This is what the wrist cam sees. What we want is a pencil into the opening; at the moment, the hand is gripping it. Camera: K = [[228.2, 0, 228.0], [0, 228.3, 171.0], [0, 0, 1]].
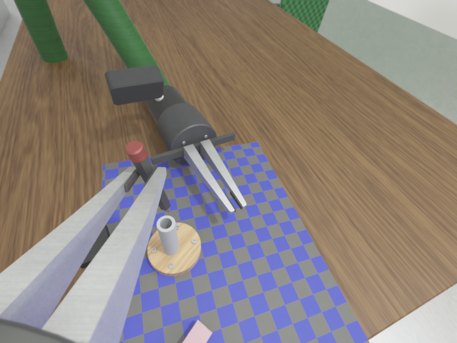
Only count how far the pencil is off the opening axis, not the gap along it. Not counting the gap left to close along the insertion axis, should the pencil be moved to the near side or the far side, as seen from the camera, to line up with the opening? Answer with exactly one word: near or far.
near
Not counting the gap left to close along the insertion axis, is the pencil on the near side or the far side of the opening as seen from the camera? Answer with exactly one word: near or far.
far
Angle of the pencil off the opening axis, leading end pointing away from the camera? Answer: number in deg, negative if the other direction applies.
6
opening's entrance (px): (165,223)
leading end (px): (168,211)
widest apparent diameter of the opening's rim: 12 px
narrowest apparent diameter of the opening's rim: 10 px
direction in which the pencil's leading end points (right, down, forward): [-0.02, 0.52, 0.85]
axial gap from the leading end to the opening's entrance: 0 mm
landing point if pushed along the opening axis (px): (168,211)
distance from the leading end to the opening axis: 13 mm
